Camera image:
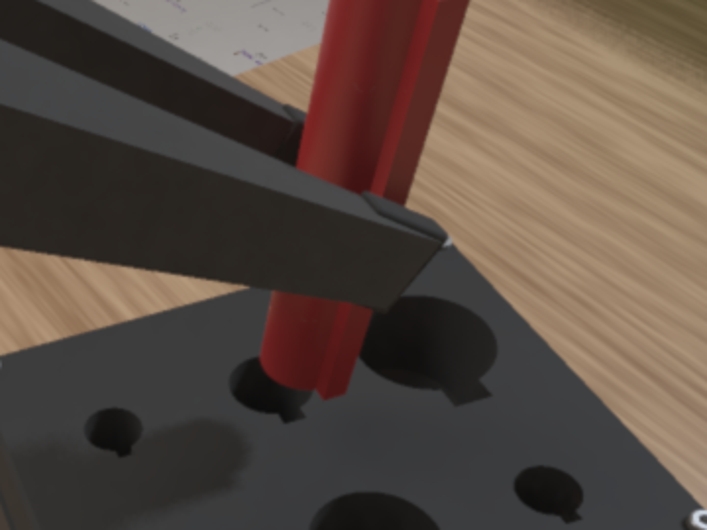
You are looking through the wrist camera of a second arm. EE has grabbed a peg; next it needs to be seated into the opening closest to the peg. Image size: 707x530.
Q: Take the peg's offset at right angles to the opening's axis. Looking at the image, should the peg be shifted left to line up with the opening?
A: Yes
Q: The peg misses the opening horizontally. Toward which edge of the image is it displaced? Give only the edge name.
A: right
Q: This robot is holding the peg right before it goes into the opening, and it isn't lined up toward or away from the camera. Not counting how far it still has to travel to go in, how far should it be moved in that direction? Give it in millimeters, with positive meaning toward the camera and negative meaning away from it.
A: -13.6 mm
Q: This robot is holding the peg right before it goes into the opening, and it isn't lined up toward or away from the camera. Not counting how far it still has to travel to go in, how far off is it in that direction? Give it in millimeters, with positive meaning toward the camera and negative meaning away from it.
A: +13.6 mm
